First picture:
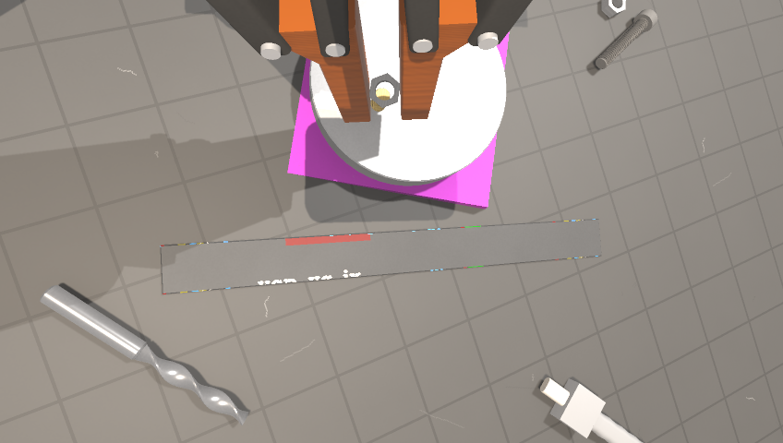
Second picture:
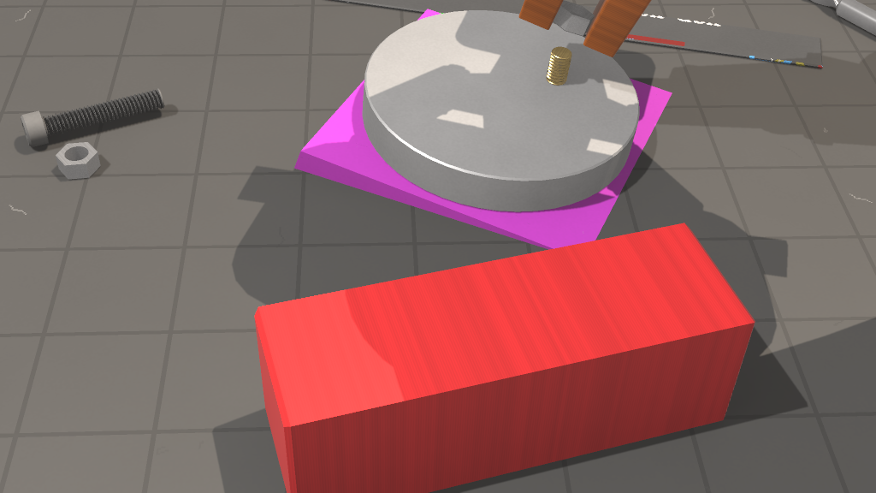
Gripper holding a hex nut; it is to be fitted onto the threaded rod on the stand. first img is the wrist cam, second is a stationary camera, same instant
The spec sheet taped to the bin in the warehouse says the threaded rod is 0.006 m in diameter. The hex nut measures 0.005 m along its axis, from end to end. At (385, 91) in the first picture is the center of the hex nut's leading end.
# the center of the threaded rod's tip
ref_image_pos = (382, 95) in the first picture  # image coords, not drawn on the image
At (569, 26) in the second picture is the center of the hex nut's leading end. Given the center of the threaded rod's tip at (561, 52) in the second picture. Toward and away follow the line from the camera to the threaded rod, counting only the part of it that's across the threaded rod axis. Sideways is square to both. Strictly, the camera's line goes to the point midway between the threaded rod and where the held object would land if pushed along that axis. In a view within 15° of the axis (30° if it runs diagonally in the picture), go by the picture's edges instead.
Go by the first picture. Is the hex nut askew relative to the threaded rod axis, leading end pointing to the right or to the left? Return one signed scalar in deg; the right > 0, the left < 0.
3
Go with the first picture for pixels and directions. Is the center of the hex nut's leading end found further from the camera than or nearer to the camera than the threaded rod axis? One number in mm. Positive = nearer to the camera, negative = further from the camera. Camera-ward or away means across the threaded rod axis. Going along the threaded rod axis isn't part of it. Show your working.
The first picture: leading end at (385, 91), threaded rod at (382, 95)
The second picture: leading end at (569, 26), threaded rod at (561, 52)
Let g be the gap along the axis, d the offset away from the first picture's camera, and s the offset to the right in the first picture
s ≈ 0.2 mm
In the first picture it looks 1.6 mm out along the axis: 0.37 g + 0.93 d = 1.6
In the second picture it looks 7.2 mm out along the axis: 0.83 g - 0.48 d + 0.28 s = 7.2
Solving: g = 7.8 mm, d = -1.4 mm
Final answer: 1.4
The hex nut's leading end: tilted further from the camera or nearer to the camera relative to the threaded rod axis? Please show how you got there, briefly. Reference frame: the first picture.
Leading end at (385, 91)
10 mm back along its center line: (384, 88)
If it were straight, that would be at (390, 80)
The difference has a component of 9.5 px nearer to the camera
At about 3.01 px/mm, that's 9.5 / 3.01 = 3.2 mm
Its rear end leans asin(3.2 / 10) = 19° that way, so its leading end points further from the camera
Final answer: Further
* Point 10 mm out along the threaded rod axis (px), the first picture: (387, 85)
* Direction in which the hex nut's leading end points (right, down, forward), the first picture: [0.01, -0.20, 0.98]
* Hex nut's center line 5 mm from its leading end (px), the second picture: (577, 10)
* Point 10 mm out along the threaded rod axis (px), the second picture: (568, 22)
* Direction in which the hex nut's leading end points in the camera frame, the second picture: [-0.35, 0.79, 0.50]
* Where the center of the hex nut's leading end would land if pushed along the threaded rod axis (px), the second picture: (564, 50)
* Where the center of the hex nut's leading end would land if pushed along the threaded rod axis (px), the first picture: (381, 99)
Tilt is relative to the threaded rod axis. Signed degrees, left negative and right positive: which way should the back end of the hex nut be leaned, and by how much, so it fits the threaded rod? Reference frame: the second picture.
-12°
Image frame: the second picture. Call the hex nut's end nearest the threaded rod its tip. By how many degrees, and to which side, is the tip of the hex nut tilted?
12° to the left
